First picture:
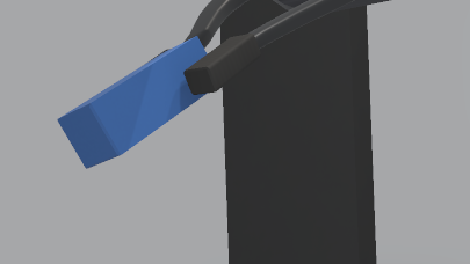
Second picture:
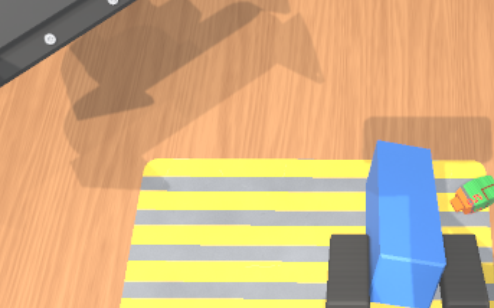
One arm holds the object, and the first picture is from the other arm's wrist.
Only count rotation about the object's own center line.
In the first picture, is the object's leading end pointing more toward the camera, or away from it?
Toward
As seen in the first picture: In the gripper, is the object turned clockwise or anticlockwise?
Anticlockwise
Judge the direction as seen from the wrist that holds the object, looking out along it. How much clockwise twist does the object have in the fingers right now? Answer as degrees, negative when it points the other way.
+12
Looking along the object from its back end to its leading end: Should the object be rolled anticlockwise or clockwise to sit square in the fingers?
Anticlockwise
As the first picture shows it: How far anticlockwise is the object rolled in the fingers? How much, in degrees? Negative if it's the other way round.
+12
